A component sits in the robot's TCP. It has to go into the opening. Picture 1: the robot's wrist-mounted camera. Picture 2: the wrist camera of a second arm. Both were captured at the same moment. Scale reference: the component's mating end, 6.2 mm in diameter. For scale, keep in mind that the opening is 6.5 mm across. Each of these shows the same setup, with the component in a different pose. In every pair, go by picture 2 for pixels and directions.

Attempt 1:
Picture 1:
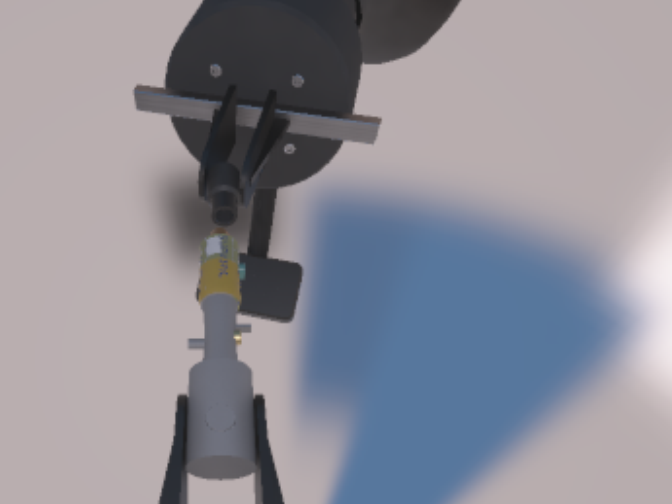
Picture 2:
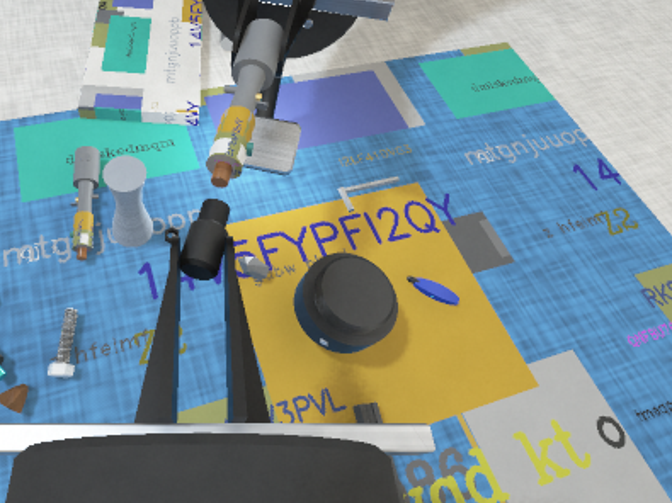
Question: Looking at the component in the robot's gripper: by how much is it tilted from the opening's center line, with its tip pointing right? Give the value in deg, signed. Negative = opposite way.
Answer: 0
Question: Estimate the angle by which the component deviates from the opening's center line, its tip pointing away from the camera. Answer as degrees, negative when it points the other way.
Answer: 0

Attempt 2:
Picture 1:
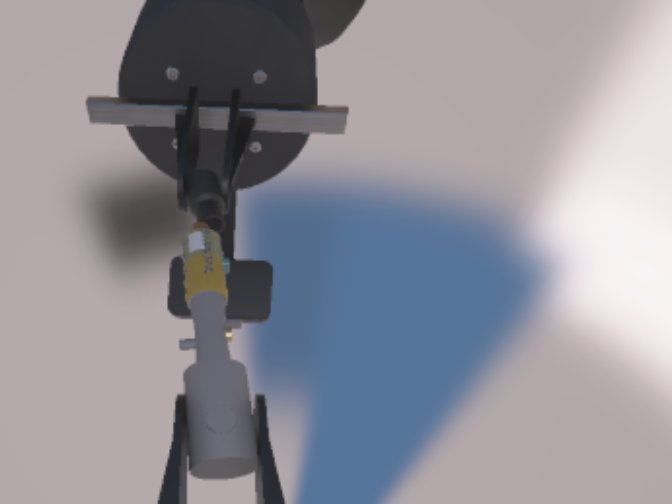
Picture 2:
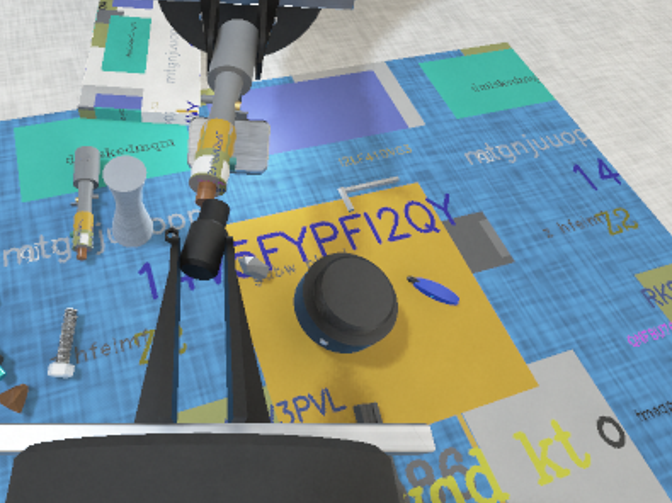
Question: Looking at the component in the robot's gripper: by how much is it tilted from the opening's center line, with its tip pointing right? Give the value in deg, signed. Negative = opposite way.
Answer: +5
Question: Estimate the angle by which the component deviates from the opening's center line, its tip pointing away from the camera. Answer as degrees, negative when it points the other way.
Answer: +2
